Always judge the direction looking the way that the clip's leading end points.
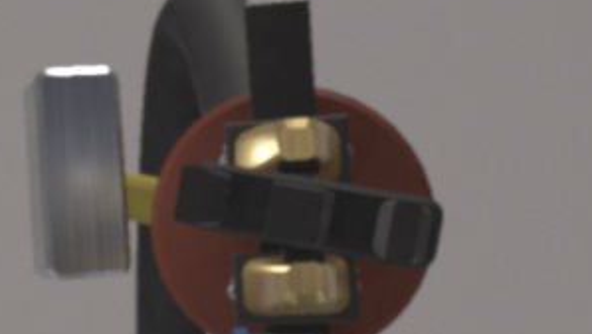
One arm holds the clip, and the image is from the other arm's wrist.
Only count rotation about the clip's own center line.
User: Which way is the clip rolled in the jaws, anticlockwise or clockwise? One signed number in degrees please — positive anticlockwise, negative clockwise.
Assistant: 14
